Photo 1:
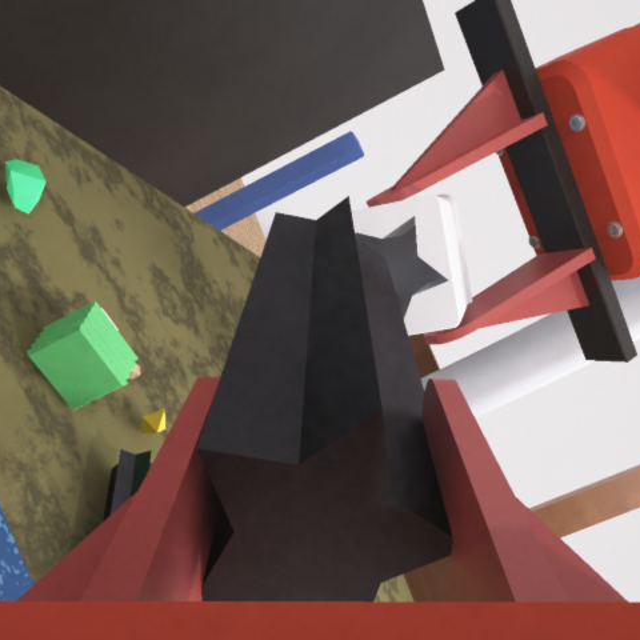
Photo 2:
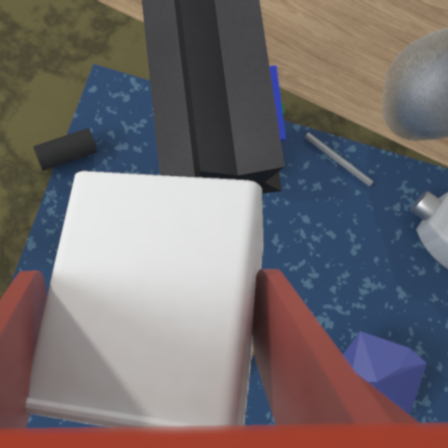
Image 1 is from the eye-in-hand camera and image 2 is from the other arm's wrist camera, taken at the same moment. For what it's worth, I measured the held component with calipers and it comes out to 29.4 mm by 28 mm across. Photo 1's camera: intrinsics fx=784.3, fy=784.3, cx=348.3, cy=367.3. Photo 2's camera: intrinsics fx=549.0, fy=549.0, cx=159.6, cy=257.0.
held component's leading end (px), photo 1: (324, 253)
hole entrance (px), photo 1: (388, 272)
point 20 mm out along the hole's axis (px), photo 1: (376, 277)
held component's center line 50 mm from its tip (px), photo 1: (322, 315)
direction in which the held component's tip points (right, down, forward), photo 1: [-0.03, -0.37, 0.93]
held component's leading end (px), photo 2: (228, 188)
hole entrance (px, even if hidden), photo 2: (177, 212)
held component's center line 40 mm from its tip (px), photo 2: (207, 32)
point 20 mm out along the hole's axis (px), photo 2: (191, 128)
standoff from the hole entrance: 13 mm
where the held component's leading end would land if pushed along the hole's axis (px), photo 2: (221, 239)
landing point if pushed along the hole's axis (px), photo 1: (334, 251)

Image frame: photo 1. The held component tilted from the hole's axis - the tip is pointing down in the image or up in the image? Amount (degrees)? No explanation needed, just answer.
up, 11°

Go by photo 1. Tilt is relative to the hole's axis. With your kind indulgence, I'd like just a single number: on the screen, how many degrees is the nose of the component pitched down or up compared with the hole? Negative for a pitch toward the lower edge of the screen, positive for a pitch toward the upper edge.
+11°

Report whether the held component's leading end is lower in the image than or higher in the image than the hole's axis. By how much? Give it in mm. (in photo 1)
higher, 5 mm
